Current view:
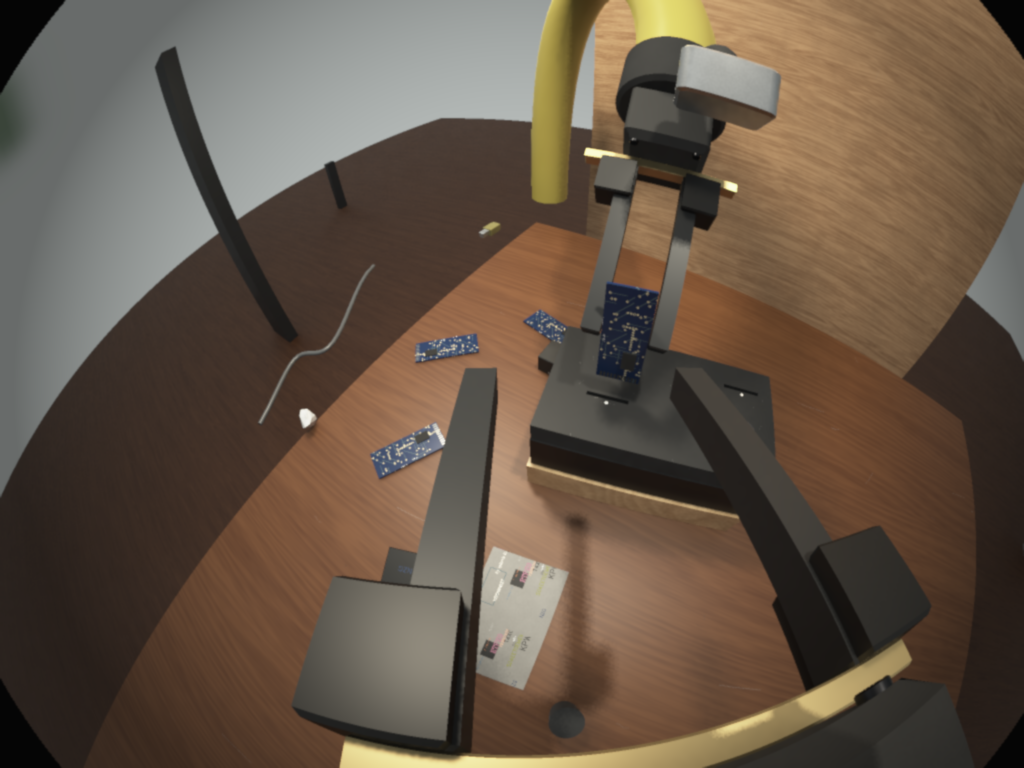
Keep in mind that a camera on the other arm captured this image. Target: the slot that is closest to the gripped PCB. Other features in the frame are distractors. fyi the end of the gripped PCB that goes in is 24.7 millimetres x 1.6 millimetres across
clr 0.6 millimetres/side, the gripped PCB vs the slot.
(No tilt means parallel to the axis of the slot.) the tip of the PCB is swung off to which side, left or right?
right
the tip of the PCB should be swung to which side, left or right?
left
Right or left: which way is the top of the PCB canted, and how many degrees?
Left, 2 degrees
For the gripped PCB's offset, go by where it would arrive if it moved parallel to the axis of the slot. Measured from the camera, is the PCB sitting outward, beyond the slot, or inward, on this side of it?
Outward
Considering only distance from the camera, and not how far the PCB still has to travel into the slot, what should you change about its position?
Move it closer to the camera
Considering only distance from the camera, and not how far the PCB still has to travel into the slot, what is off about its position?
It is too far from the camera
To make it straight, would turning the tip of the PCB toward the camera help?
No
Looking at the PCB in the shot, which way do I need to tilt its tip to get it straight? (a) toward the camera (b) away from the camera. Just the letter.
b
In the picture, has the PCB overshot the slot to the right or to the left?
It has overshot to the right.
